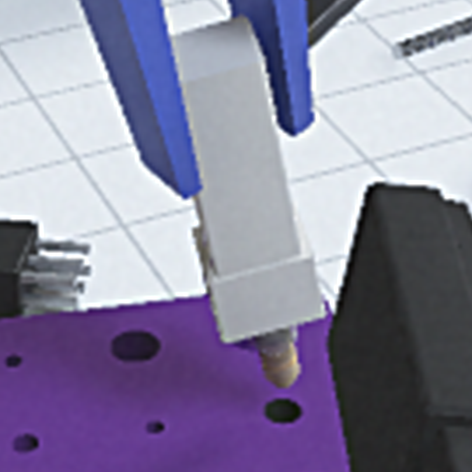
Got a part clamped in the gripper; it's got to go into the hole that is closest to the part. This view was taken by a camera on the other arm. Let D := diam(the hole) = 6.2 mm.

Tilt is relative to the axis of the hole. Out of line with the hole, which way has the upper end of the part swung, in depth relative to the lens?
Toward the lens
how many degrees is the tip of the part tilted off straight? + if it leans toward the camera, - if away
-6.5°
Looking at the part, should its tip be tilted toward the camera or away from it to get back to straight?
toward
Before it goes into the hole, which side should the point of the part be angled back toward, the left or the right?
It should be angled back toward the left.
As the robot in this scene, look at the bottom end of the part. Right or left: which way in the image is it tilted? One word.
right
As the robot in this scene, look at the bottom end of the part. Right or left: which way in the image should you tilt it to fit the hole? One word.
left
